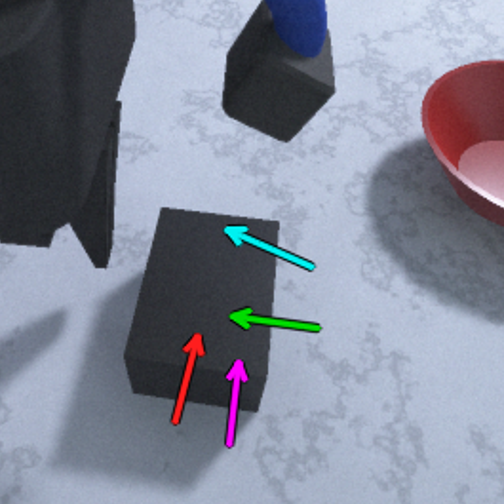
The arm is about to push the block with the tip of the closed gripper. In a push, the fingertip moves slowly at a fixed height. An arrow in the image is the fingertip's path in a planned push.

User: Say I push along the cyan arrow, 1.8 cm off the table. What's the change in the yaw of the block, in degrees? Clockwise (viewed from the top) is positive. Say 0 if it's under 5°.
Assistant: -30
